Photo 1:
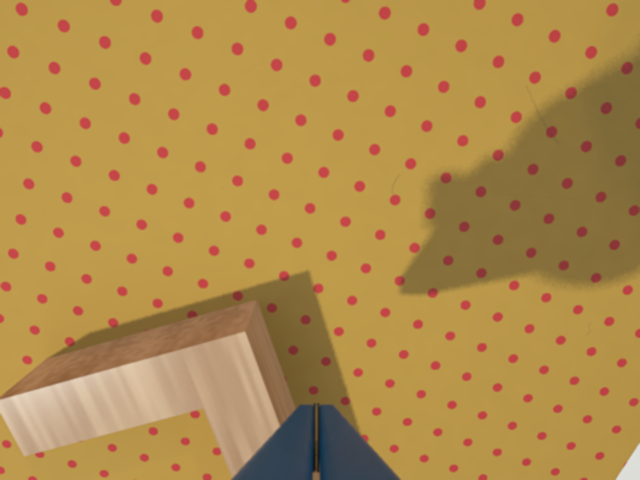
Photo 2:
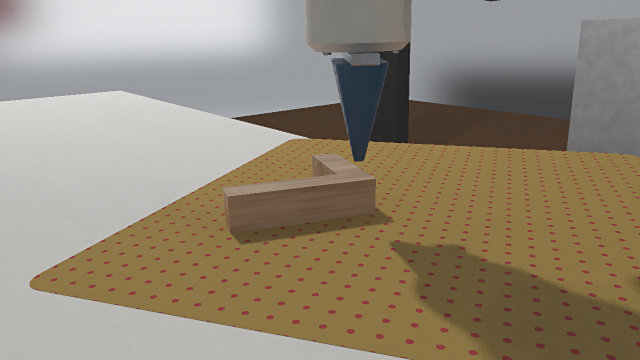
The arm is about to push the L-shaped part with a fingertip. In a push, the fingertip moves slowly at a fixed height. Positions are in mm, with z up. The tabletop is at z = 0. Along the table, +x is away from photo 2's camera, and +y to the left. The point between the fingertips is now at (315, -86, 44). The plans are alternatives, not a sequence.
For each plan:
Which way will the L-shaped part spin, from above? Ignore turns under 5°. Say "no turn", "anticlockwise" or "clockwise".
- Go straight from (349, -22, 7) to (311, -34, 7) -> anticlockwise
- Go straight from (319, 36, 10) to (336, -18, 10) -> no turn
